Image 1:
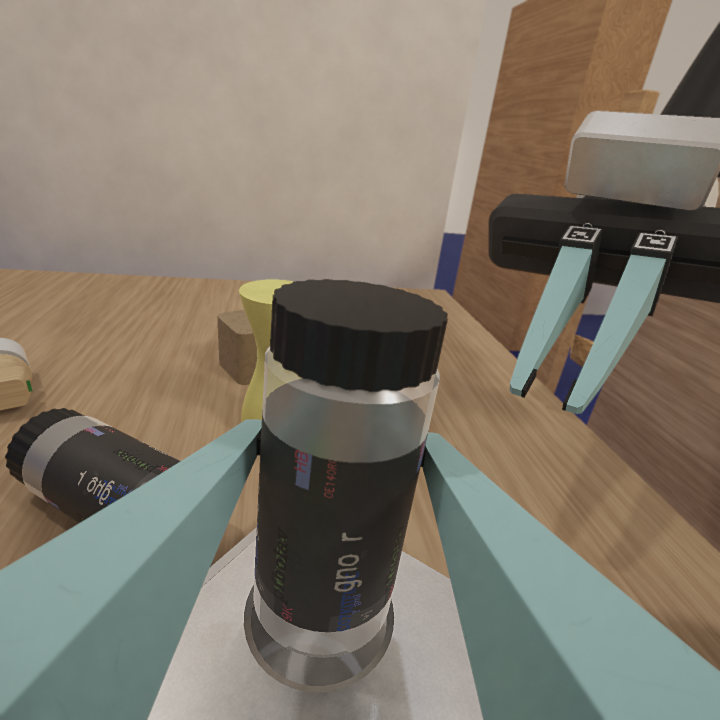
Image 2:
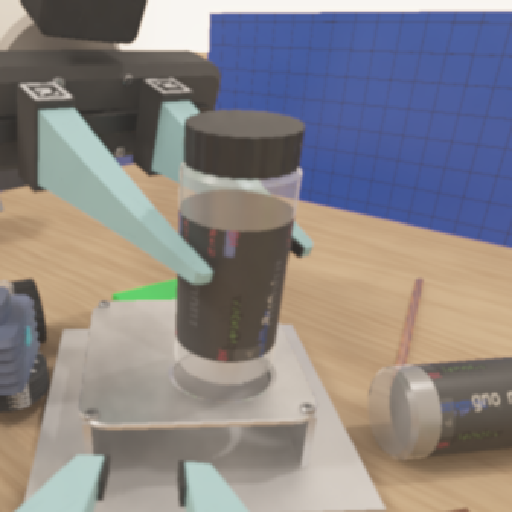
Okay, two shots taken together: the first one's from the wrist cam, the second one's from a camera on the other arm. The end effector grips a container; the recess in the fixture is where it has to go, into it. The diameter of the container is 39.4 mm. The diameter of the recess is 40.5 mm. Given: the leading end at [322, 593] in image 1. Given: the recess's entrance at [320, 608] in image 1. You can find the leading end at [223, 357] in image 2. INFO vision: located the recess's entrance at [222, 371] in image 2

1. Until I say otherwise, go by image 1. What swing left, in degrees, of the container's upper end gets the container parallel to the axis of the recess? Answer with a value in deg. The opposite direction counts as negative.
1.4
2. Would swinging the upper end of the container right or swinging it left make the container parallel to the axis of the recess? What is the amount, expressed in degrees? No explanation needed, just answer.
Left, 1.4 degrees
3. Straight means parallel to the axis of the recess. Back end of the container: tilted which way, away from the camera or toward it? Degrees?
Away from the camera, 3.7°
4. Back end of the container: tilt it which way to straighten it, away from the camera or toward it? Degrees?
Toward the camera, 3.7°
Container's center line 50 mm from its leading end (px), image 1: [341, 452]
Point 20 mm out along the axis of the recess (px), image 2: [224, 327]
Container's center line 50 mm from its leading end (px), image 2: [233, 240]
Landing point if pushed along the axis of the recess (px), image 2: [222, 371]
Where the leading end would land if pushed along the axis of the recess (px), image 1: [320, 607]
